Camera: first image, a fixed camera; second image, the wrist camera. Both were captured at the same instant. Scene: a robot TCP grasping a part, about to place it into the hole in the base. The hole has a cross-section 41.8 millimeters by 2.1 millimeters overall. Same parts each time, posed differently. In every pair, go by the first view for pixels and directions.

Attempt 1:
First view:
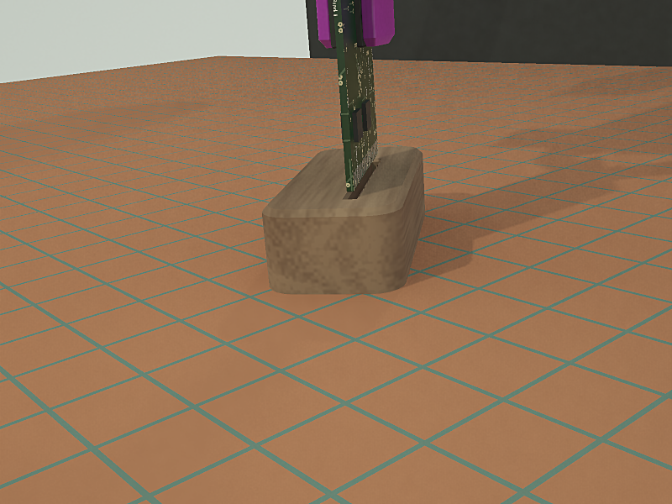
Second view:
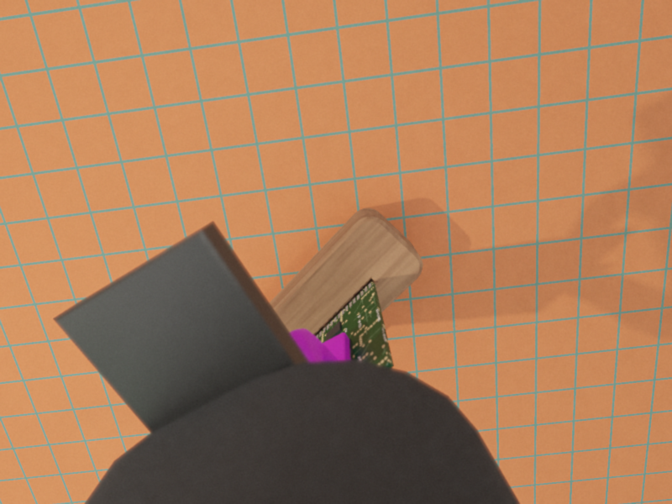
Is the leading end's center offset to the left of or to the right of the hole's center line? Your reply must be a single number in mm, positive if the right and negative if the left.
0.0
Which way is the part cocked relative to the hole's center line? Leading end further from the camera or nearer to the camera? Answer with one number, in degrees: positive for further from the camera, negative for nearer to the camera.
0
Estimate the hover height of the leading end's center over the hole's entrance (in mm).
1.4

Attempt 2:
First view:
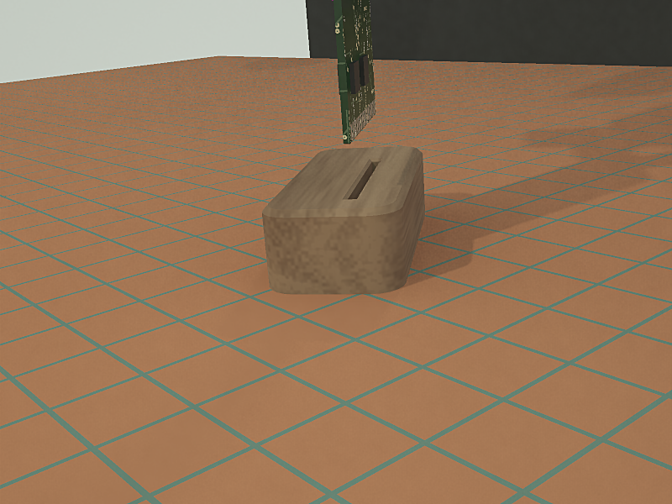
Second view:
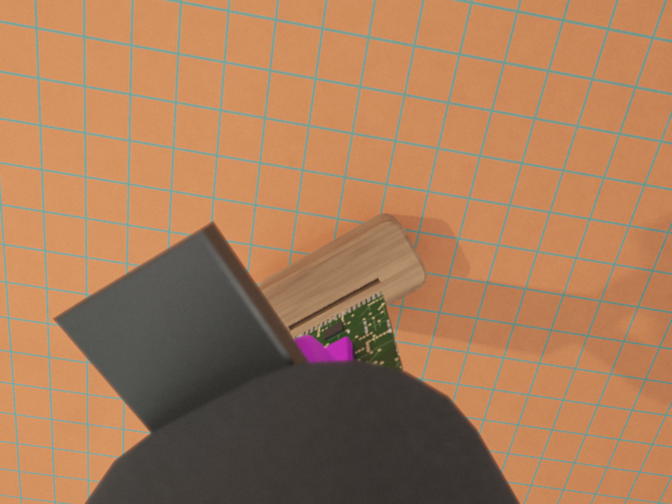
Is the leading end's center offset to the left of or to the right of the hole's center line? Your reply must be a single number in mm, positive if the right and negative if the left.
0.0
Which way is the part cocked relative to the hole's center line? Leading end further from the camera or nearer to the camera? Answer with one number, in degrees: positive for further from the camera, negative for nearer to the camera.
0
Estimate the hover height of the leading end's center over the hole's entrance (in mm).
11.9
